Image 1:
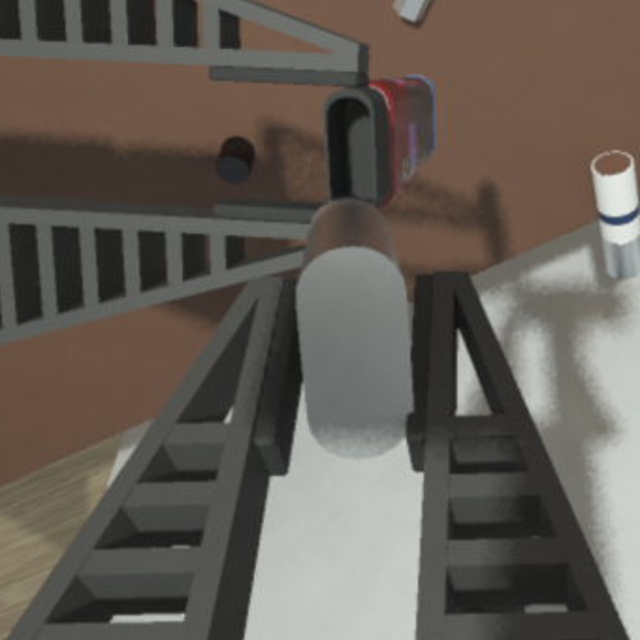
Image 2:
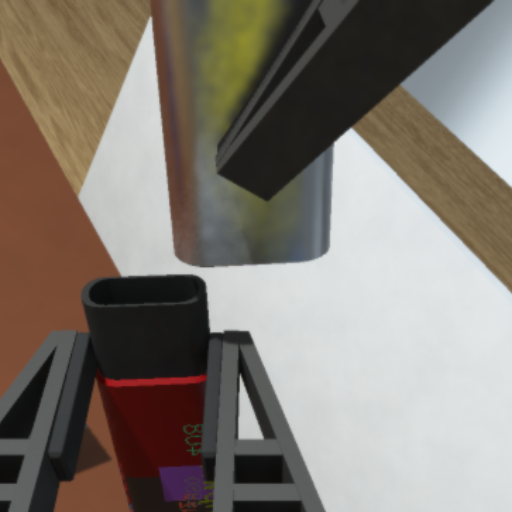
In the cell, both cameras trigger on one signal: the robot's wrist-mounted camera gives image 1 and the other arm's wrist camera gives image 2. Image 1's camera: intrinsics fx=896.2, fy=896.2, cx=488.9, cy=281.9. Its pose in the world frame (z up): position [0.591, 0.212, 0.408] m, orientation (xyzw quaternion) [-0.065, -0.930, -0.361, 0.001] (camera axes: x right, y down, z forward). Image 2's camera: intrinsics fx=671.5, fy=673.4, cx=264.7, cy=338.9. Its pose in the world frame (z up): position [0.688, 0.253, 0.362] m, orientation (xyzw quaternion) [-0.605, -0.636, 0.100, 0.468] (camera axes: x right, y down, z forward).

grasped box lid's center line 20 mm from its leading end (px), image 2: (248, 97)
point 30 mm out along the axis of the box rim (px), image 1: (300, 183)
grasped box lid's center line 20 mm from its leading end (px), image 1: (354, 319)
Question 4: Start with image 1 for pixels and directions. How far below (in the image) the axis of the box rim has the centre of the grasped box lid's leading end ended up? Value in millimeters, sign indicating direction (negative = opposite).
15.4
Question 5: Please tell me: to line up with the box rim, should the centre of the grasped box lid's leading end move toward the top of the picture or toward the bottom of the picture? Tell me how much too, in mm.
15.4 mm up
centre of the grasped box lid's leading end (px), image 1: (351, 278)
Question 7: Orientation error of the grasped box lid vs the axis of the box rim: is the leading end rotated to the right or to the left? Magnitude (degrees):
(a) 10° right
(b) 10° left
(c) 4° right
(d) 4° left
b
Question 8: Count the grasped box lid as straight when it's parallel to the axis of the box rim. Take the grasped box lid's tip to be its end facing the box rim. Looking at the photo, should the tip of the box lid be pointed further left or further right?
It should be pointed further right.
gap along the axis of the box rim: 6.1 mm
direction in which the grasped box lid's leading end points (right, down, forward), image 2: [0.01, 0.84, 0.55]
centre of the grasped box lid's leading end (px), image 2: (252, 248)
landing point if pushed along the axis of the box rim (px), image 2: (252, 283)
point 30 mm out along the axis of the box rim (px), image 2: (109, 79)
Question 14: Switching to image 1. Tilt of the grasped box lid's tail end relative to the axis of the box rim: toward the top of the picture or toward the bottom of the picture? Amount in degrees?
0°
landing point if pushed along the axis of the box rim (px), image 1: (359, 268)
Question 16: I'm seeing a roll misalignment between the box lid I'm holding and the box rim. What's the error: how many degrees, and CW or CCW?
2° CCW
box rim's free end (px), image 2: (144, 290)
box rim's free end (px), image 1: (350, 155)
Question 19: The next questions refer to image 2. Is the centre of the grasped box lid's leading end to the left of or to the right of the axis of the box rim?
right
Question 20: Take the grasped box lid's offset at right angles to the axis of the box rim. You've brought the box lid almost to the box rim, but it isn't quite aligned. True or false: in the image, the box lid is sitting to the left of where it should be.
False
